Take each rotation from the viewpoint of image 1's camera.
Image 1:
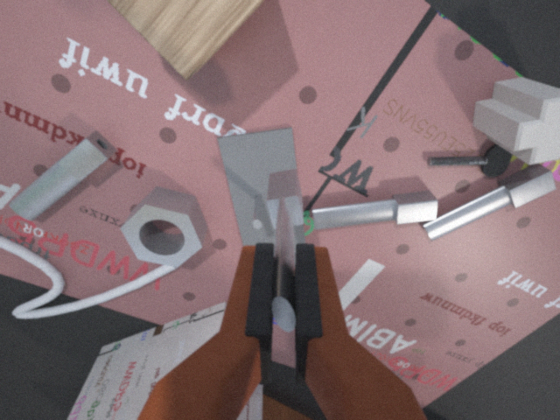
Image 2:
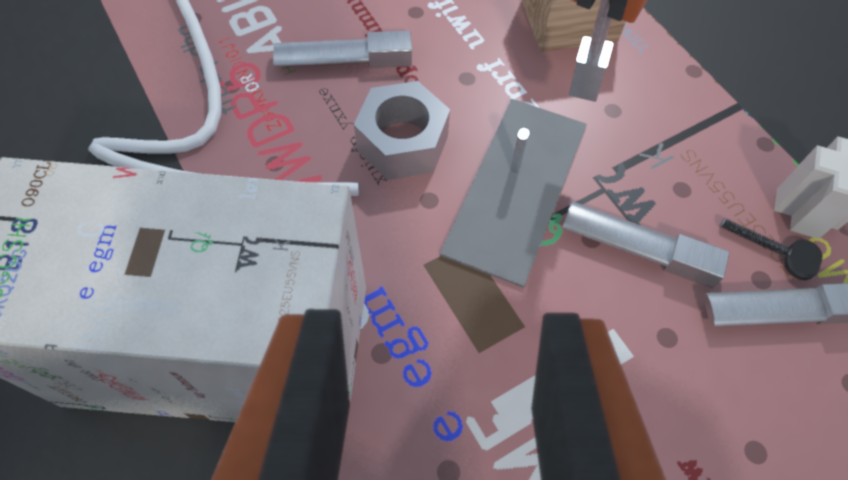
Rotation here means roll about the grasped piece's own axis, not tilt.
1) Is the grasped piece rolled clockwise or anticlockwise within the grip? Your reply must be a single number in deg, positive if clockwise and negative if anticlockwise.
-12.4

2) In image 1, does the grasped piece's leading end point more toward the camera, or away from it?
away

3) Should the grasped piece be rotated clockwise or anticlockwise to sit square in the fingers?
clockwise
